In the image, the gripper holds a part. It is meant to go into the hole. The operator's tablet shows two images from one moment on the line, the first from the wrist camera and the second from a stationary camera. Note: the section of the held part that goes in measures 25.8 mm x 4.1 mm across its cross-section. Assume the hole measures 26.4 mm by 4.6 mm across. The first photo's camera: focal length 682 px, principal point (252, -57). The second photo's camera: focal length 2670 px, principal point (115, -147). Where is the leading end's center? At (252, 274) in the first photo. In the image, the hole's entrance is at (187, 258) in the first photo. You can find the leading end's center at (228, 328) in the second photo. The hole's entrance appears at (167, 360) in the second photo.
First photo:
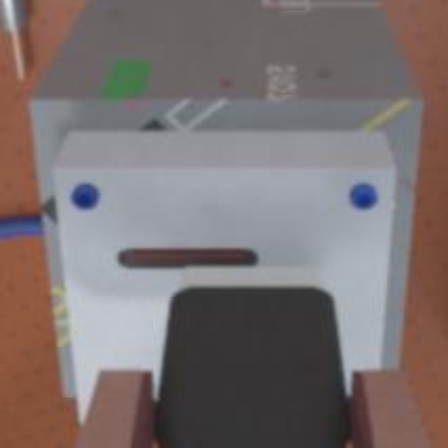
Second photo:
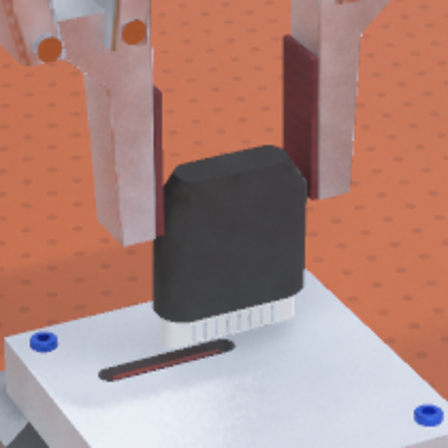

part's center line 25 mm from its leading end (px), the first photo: (252, 414)
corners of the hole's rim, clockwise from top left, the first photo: (117, 248), (257, 248), (257, 268), (118, 268)
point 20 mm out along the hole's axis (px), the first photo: (176, 355)
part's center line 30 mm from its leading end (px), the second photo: (230, 181)
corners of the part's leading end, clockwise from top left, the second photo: (158, 338), (285, 306), (296, 318), (168, 350)
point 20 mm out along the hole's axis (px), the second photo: (165, 260)
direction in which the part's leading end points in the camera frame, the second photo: [0.00, 0.92, 0.39]
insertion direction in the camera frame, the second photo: [0.02, 0.94, 0.35]
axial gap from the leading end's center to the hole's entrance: 3 mm
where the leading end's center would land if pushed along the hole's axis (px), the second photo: (228, 345)
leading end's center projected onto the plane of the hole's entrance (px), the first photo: (252, 260)
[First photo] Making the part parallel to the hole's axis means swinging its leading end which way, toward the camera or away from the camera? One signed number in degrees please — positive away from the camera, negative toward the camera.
3
